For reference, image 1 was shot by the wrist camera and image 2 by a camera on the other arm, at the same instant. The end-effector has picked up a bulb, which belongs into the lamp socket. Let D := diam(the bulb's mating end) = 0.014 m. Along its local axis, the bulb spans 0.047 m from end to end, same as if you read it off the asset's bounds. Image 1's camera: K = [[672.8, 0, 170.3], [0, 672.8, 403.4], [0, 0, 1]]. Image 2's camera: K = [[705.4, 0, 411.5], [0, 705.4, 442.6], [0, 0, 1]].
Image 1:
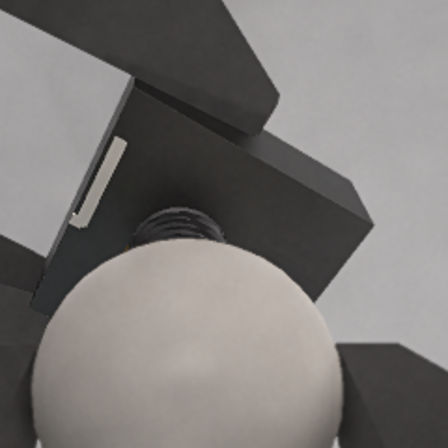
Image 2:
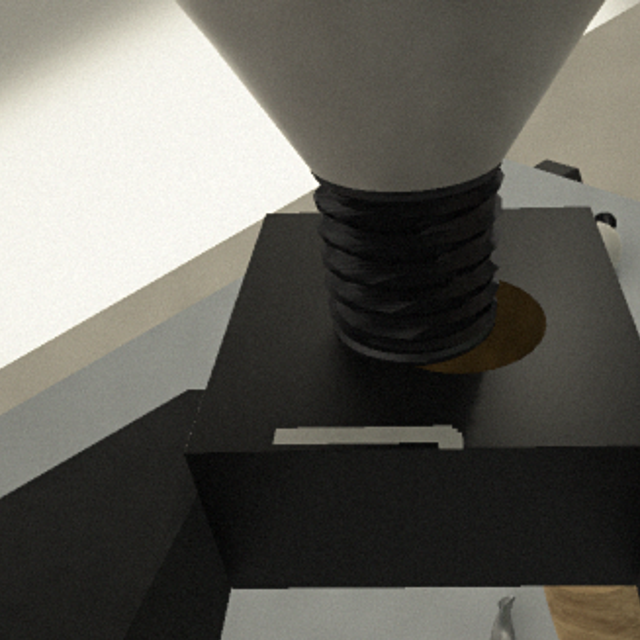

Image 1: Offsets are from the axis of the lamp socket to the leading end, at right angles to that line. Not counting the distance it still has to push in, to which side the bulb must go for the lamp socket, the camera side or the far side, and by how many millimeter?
To the far side, 4 mm.
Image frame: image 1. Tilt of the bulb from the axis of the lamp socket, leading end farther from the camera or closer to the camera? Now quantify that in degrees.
0.1° farther
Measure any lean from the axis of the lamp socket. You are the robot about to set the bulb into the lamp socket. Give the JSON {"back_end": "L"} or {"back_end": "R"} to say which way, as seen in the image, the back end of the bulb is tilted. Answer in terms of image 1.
{"back_end": "R"}
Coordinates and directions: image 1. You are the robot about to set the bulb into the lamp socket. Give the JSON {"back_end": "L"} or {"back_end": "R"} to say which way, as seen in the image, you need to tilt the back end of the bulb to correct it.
{"back_end": "L"}
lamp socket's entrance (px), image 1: (169, 275)
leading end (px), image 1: (178, 253)
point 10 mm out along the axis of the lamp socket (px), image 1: (168, 312)
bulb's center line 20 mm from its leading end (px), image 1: (182, 331)
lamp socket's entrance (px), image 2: (458, 319)
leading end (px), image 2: (414, 321)
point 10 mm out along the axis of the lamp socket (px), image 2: (461, 206)
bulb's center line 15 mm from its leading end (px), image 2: (405, 135)
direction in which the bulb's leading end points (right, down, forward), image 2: [0.04, 0.74, 0.67]
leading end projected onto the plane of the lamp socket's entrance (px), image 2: (414, 324)
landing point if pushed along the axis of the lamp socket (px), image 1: (178, 251)
